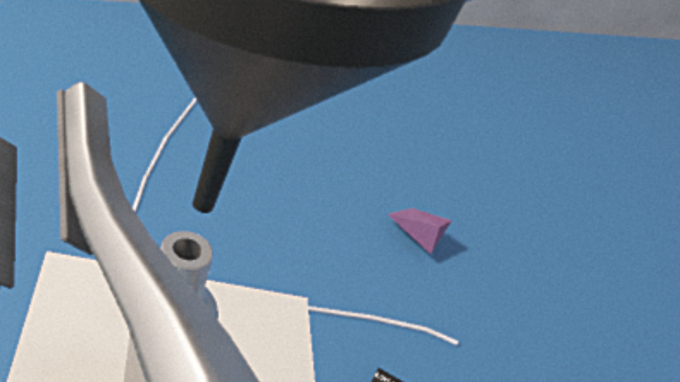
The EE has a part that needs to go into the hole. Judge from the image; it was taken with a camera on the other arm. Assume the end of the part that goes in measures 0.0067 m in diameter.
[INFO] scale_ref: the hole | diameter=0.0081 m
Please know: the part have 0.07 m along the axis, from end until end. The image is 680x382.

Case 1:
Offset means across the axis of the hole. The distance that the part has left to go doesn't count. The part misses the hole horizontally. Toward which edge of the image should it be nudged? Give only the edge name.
left

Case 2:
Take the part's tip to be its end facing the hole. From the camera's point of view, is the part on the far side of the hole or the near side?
The near side

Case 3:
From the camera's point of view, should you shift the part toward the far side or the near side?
The far side

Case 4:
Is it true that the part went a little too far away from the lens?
No

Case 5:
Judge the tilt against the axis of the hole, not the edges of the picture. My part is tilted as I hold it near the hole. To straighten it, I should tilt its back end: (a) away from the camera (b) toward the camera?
b

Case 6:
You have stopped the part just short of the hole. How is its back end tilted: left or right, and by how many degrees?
Right, 5°

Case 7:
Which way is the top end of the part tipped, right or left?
It's tipped right.
